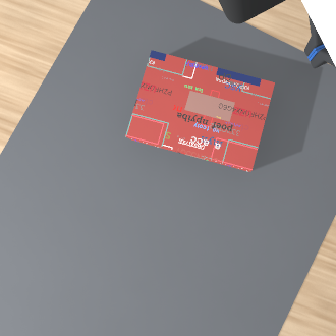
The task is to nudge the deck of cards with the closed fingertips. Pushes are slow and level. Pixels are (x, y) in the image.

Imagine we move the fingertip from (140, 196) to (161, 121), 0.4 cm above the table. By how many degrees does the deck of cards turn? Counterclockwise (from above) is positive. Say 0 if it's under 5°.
-23
